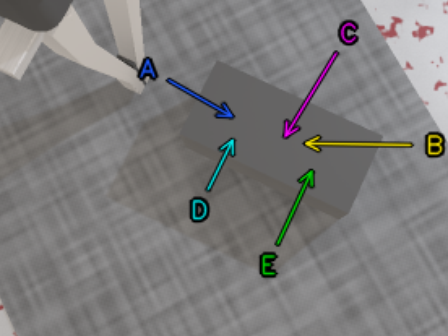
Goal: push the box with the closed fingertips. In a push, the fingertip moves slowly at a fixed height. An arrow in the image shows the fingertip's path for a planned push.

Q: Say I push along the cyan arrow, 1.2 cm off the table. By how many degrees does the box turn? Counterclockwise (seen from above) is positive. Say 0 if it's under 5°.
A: -20
